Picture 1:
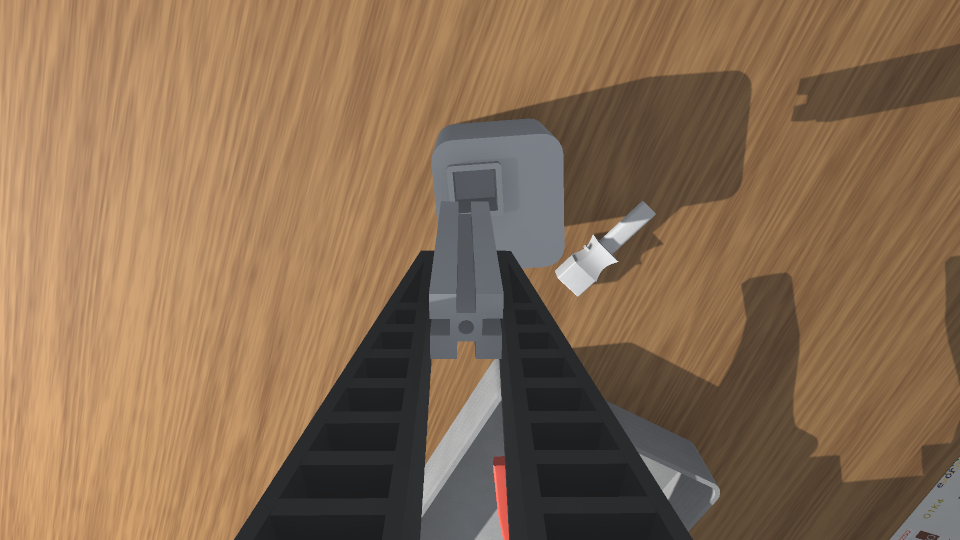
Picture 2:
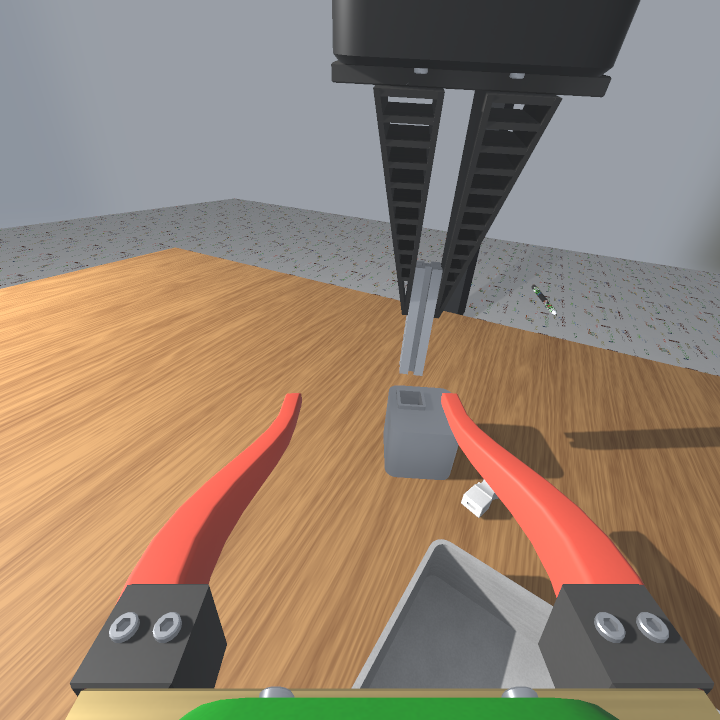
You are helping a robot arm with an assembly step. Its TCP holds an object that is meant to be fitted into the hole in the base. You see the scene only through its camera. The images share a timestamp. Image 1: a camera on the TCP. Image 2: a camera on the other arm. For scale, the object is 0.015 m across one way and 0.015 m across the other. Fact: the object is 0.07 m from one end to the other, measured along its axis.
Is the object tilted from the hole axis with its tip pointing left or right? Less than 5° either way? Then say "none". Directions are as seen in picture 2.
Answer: none

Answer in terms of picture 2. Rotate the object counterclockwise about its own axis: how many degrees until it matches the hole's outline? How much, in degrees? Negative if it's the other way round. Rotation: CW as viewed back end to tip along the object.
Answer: 4.7

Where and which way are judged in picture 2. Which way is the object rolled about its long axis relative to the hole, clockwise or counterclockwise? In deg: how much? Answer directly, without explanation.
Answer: 4.7° clockwise

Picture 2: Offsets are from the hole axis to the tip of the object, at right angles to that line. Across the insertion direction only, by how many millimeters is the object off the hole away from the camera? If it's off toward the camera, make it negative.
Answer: -4.3 mm

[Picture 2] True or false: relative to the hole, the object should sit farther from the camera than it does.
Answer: True

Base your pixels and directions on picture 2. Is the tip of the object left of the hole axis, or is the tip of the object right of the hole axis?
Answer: Left

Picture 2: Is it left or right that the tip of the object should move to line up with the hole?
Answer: Right
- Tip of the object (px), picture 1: (464, 224)
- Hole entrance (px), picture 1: (475, 191)
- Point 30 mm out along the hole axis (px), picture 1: (477, 214)
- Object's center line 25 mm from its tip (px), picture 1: (465, 250)
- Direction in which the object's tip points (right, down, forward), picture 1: [-0.03, -0.38, 0.93]
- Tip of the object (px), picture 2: (410, 368)
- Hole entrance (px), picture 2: (410, 397)
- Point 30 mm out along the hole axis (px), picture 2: (417, 362)
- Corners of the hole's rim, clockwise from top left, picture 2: (399, 390), (420, 391), (422, 405), (400, 403)
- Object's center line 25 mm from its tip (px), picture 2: (416, 335)
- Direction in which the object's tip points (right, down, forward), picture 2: [-0.06, 0.84, 0.53]
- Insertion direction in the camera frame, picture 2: [-0.06, 0.85, 0.53]
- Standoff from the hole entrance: 27.2 mm
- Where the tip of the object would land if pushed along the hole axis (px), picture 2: (405, 400)
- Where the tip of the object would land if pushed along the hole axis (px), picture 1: (464, 201)

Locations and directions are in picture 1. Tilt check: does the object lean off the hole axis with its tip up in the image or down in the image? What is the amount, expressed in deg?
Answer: 0.2° up
